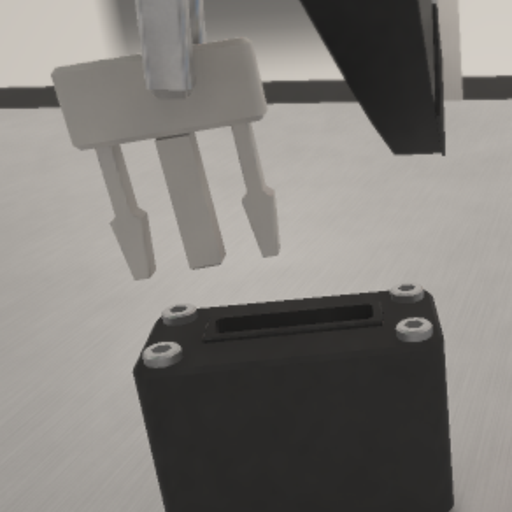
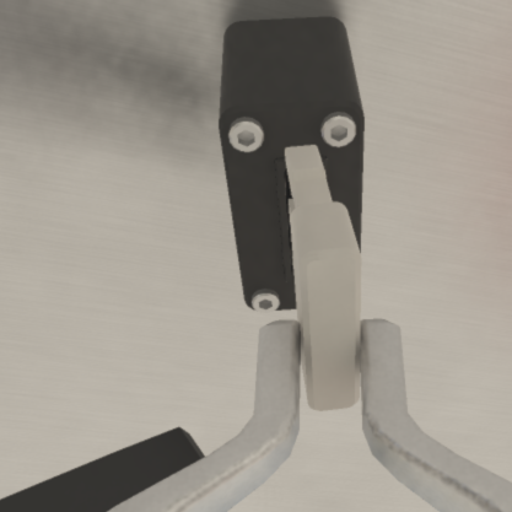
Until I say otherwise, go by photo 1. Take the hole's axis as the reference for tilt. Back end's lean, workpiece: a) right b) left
b
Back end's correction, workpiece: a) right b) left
a
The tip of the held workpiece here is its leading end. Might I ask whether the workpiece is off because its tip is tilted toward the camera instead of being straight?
Yes
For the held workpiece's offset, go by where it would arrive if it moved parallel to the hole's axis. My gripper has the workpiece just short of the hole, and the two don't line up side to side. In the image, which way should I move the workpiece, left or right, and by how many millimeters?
Right, 14 mm
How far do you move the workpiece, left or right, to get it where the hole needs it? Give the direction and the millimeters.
14 mm right
